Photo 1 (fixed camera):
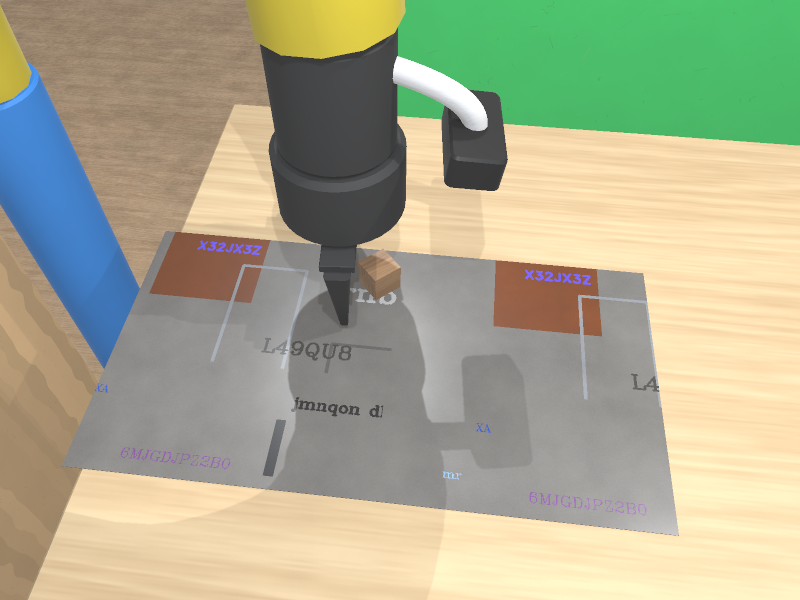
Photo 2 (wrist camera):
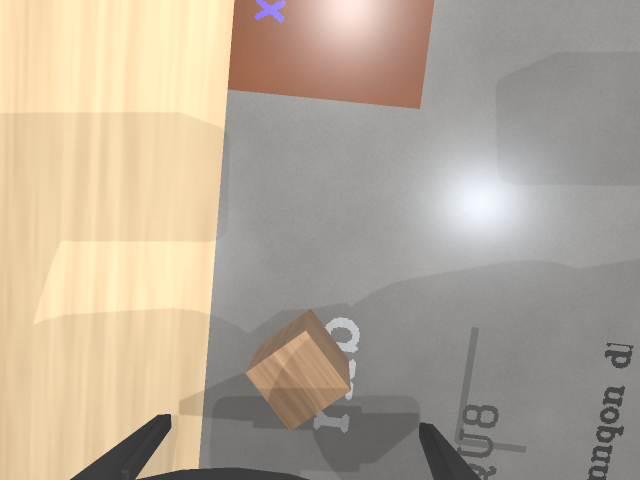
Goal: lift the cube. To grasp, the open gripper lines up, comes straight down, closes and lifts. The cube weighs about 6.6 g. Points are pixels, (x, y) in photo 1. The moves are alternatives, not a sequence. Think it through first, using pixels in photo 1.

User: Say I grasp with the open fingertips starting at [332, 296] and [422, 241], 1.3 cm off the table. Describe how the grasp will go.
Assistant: Way in: clear.
The fingers overlap it by 0.9 cm from their tips.
Width at the pads: 2.2 cm
Once gripped, the pads press on it head-on.
Weight: about 6.6 g
Center of mass: [379, 274], 0.3 cm horizontally from the middle of where it's gripped
The pads can hold that.
Answer: It's held firmly, and lifts cleanly.

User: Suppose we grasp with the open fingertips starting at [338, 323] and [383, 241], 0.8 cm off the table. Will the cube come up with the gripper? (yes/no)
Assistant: Way in: clear.
The fingers overlap it by 1.4 cm from their tips.
They meet a corner or a slope.
That's too steep for friction to hold.
Answer: no

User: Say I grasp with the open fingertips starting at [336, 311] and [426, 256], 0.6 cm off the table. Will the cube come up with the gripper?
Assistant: Way in: clear.
The fingers overlap it by 1.6 cm from their tips.
Width at the pads: 2.2 cm
Once gripped, the pads press on it head-on.
Weight: about 6.6 g
Center of mass: [379, 274], 0.5 cm horizontally from the middle of where it's gripped
The pads can hold that.
Answer: Yes.

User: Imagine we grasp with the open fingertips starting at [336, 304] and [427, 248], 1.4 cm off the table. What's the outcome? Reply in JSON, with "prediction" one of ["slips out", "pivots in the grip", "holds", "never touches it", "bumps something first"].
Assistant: Way in: clear.
The fingers overlap it by 0.8 cm from their tips.
Width at the pads: 2.2 cm
Once gripped, the pads press on it head-on.
Weight: about 6.6 g
Center of mass: [379, 274], 0.5 cm horizontally from the middle of where it's gripped
The pads can hold that.
Answer: {"prediction": "holds"}

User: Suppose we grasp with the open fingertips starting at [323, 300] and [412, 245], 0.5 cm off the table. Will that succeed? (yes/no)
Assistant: Way in: clear.
The fingers overlap it by 1.7 cm from their tips.
Width at the pads: 2.1 cm
Once gripped, the pads press on it head-on.
Weight: about 6.6 g
Center of mass: [379, 274], 1.1 cm horizontally from the middle of where it's gripped
The pads can hold that.
Answer: yes
